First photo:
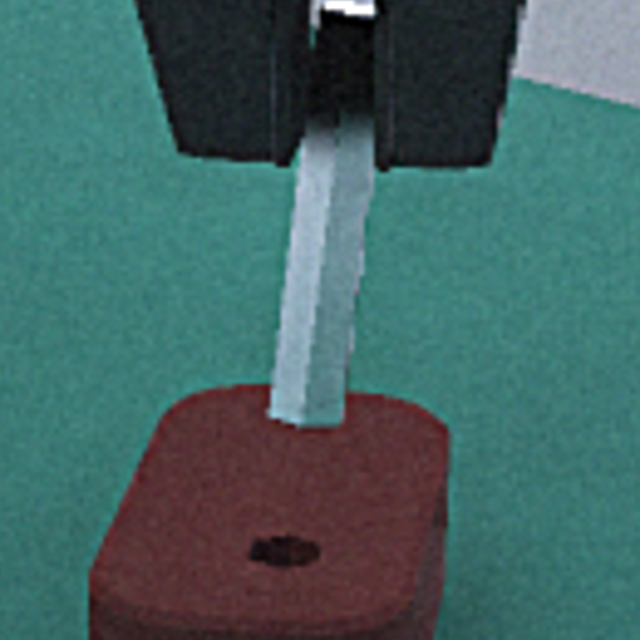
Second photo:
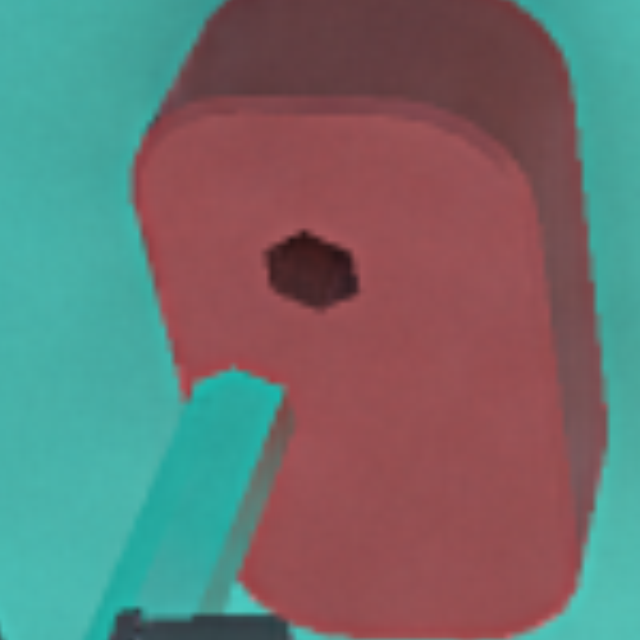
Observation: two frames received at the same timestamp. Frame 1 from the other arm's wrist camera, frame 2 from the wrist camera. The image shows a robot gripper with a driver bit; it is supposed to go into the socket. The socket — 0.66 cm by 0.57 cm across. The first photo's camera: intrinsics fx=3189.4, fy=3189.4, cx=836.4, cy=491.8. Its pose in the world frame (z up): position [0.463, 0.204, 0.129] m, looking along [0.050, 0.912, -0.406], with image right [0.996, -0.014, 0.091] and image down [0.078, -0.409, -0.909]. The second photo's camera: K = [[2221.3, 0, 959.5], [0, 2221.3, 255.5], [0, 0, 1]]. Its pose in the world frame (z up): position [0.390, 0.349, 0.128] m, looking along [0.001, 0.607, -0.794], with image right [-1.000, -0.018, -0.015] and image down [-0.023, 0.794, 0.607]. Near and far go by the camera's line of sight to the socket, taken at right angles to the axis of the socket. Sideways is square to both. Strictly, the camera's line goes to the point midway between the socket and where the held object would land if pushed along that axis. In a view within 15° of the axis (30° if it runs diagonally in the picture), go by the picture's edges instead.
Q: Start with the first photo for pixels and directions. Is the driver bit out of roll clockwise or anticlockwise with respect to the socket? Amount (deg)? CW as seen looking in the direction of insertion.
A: 0°
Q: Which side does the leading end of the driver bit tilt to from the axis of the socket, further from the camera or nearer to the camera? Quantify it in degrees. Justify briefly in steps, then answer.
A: If it were straight, the driver bit would be seen about 67° from end-on
It's seen about 75° from end-on
Its back end leans 75 - 67 = 8° further from the camera, so its leading end points nearer to the camera
Answer: Nearer, 8°
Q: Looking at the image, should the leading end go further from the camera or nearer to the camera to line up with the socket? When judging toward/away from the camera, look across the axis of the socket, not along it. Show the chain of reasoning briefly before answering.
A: The first photo: leading end at [305, 421], socket at [285, 551]
The second photo: leading end at [248, 398], socket at [312, 272]
Let g be the gap along the axis, d the offset away from the first photo's camera, and s the offset to the right in the first photo
s ≈ 1.3 mm
In the first photo it looks 10.4 mm out along the axis: 0.9 g + 0.43 d = 10.4
In the second photo it looks -0.7 mm across the axis (right is positive): 0.54 d - 0.84 s = -0.7
Solving: g = 11.2 mm, d = 0.7 mm
Answer: Nearer
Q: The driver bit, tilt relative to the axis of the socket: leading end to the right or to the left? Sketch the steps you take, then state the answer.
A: Leading end at [305, 421]
30 mm back along its center line: [352, 48]
If it were straight, that would be at [314, 57]
The difference has a component of 37.6 px to the right
At about 13.25 px/mm, that's 37.6 / 13.25 = 2.8 mm
Its back end leans asin(2.8 / 30) = 5° that way, so its leading end points to the left
Answer: Left
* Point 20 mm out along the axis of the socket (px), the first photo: [290, 321]
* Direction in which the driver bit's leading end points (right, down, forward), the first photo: [-0.16, 0.95, 0.26]
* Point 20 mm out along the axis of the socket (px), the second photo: [225, 486]
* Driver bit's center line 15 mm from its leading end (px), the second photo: [164, 602]
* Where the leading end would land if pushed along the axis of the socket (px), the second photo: [295, 283]
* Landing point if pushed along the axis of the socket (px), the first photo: [301, 547]
